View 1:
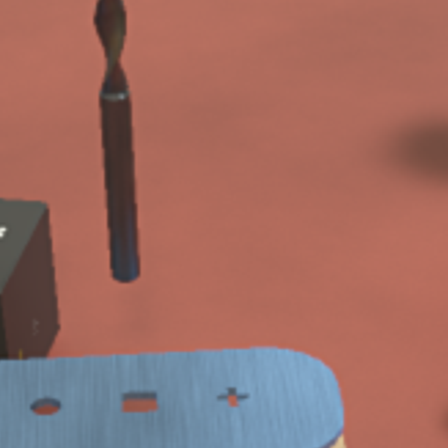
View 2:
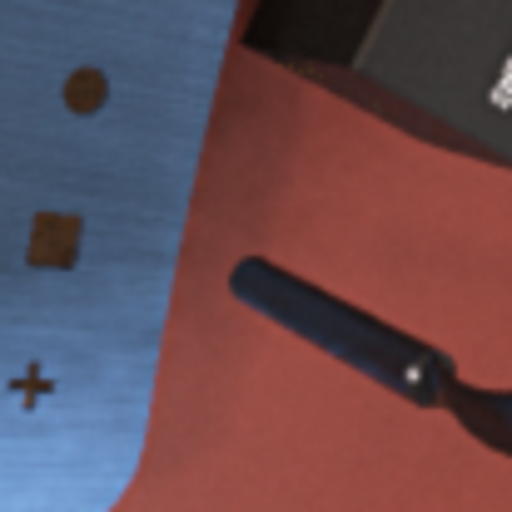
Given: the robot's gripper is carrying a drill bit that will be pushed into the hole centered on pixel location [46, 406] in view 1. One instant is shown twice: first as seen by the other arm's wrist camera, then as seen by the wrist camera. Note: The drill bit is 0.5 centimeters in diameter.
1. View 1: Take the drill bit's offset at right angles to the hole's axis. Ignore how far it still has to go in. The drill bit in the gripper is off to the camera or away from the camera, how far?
Away from the camera, 15.3 mm.
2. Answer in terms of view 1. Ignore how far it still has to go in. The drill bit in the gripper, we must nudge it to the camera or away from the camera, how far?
To the camera, 15.3 mm.
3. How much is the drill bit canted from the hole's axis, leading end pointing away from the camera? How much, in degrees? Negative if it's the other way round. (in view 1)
0
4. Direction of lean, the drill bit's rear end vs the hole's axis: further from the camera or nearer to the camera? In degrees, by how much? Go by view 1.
0°
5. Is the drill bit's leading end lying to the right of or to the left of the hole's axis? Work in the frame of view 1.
Right
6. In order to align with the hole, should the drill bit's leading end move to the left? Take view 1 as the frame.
Yes
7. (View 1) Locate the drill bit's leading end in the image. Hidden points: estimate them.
(125, 277)
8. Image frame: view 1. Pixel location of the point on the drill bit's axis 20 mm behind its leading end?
(119, 168)
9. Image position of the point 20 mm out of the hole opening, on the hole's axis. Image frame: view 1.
(35, 303)
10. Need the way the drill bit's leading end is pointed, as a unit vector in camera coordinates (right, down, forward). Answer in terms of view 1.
[0.02, 0.73, 0.68]
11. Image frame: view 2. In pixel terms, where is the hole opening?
(86, 91)
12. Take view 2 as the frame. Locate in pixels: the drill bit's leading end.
(249, 278)
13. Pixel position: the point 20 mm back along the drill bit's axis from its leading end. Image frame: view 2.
(350, 334)
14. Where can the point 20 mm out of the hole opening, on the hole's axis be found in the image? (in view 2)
(158, 118)
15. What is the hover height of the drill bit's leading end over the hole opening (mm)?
14.7 mm
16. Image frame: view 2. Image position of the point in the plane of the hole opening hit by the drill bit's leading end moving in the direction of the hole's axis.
(190, 245)
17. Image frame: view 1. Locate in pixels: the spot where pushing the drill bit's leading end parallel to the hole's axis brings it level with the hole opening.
(130, 350)
